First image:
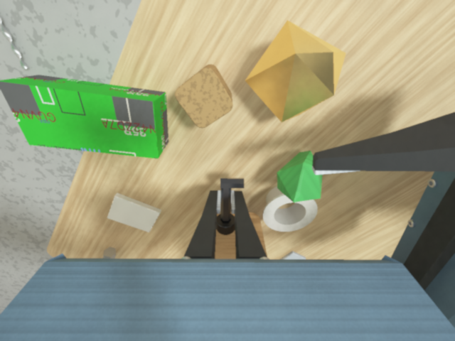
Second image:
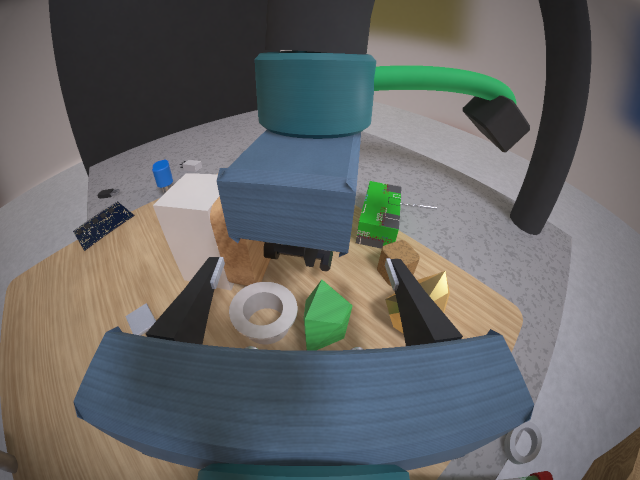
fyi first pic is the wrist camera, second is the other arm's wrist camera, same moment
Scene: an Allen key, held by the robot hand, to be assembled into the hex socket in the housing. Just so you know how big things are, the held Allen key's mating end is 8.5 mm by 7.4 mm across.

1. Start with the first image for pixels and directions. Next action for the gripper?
It's lined up and straight, so guide it straight in.
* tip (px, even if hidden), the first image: (225, 218)
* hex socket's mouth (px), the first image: (225, 219)
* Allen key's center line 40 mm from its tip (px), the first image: (226, 181)
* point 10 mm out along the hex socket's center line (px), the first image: (225, 211)
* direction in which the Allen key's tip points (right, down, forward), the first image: [-0.01, 0.83, 0.56]
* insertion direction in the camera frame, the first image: [-0.01, 0.83, 0.56]
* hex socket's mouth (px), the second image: (278, 249)
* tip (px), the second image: (280, 249)
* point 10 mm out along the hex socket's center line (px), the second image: (290, 250)
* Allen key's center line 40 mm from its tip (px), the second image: (328, 255)
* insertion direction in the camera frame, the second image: [-0.98, -0.12, 0.15]
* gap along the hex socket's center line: 1.6 mm
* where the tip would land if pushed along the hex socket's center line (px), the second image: (278, 248)
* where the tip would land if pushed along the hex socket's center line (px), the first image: (225, 219)
